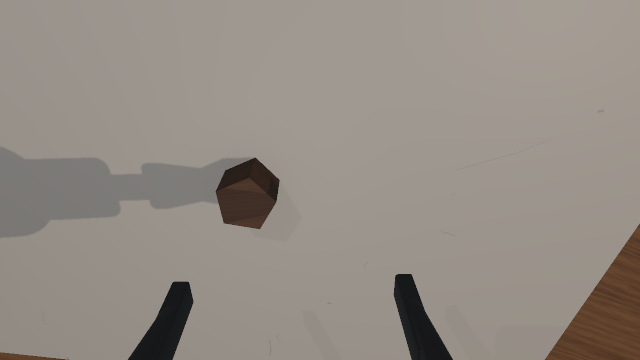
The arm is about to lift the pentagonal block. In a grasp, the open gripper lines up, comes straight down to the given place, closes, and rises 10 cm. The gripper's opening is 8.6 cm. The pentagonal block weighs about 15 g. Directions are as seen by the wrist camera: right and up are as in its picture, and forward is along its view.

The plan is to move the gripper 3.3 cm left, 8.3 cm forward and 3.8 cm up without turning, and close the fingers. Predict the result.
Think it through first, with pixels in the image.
Open fingertips: (184, 193) and (317, 189)
Their height above the table: 1.0 cm
Way in: clear.
The fingers overlap it by 1.9 cm from their tips.
Width at the pads: 3.4 cm
Once gripped, the pads press on it head-on.
Weight: about 15 g
Center of mass: (248, 193), 0.2 cm horizontally from the middle of where it's gripped
The pads can hold that.
Answer: It's held firmly, and lifts cleanly.
